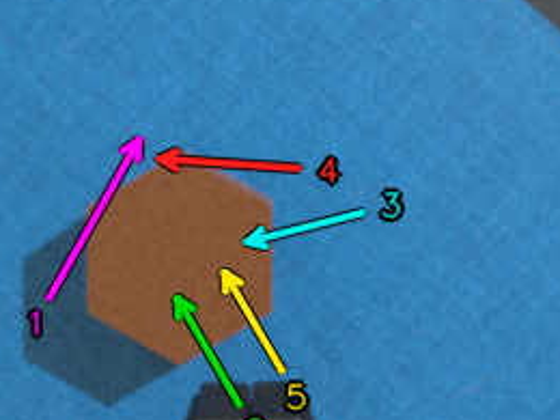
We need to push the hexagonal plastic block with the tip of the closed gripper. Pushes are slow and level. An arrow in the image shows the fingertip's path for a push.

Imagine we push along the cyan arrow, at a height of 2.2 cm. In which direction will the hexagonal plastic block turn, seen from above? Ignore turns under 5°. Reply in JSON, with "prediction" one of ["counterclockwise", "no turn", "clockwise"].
{"prediction": "no turn"}

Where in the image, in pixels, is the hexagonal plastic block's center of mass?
(184, 253)

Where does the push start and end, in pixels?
From (362, 212) to (247, 242)
